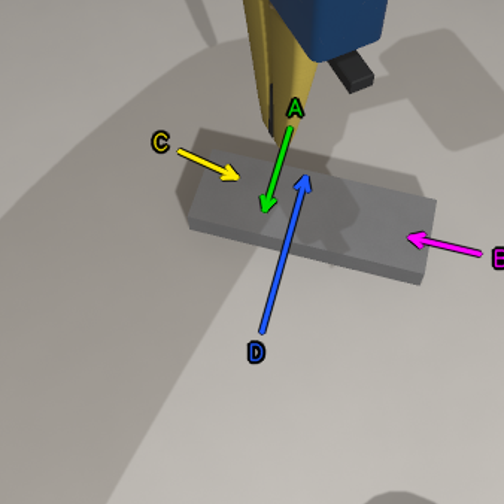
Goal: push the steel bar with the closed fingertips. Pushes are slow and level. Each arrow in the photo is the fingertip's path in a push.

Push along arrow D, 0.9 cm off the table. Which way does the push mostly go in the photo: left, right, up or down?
up

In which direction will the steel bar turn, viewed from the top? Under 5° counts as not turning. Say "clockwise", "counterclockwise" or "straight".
clockwise
